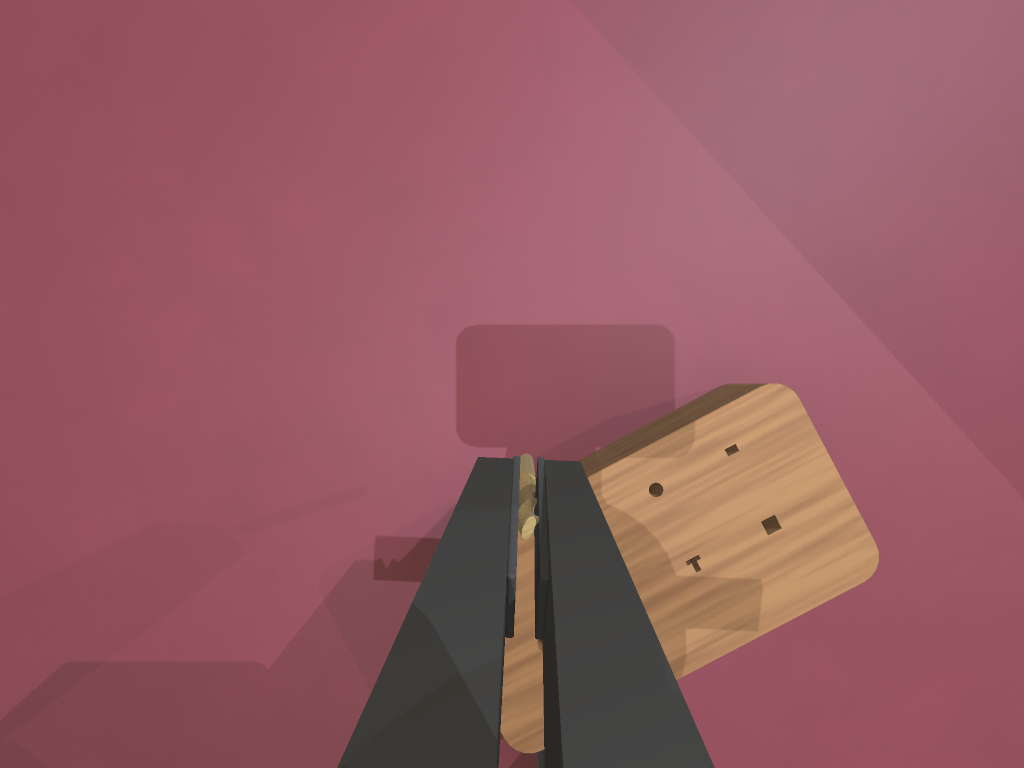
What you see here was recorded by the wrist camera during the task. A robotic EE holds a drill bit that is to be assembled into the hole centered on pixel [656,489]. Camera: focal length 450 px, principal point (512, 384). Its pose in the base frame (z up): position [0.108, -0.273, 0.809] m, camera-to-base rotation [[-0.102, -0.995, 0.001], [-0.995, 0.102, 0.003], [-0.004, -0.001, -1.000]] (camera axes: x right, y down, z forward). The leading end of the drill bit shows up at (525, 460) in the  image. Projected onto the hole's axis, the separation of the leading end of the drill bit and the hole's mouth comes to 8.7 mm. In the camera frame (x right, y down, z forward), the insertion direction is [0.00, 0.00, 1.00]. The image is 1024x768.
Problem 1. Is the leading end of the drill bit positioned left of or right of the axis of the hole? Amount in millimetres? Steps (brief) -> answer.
Leading end at (525, 460), hole at (656, 489)
Gap along the axis ≈ 8.7 mm
Pushed straight in, it lands at (525, 455)
Its miss has a component of 131.0 px left
Scale that way ≈ 3.37 px/mm
Offset = 131.0 / 3.37 = 38.9 mm
So: Left, 38.9 mm
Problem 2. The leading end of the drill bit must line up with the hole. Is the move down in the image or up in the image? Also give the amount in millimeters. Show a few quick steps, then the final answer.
Leading end at (525, 460), hole at (656, 489)
Gap along the axis ≈ 8.7 mm
Pushed straight in, it lands at (525, 455)
Its miss has a component of 34.2 px up in the image
Scale that way ≈ 3.36 px/mm
Offset = 34.2 / 3.36 = 10.2 mm
So: Down, 10.2 mm
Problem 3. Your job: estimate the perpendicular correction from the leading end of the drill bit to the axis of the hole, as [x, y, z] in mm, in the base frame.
[-14.1, -37.7, 0.0]
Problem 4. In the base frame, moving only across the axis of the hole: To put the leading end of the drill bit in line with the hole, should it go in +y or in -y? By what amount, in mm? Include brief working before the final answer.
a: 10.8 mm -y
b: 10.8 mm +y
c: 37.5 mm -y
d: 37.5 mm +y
Move right ≈ 38.9 mm, along [-0.10, -0.99, 0.00]
Move down in the image ≈ 10.2 mm, along [-0.99, 0.10, 0.00]
y: 38.9 × -0.99 + 10.2 × 0.1 = -37.5 mm
So: c
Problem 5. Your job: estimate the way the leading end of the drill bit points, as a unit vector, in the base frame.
[0.03, -0.02, -1.00]
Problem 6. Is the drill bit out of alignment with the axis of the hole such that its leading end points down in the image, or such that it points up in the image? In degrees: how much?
Up, 2 degrees
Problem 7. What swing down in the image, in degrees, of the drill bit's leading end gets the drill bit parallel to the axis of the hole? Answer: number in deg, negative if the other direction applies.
2
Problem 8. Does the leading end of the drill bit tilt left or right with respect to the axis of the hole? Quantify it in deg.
Right, 1 degree
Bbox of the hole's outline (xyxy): [648, 482, 663, 497]
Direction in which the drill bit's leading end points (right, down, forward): [0.02, -0.03, 1.00]
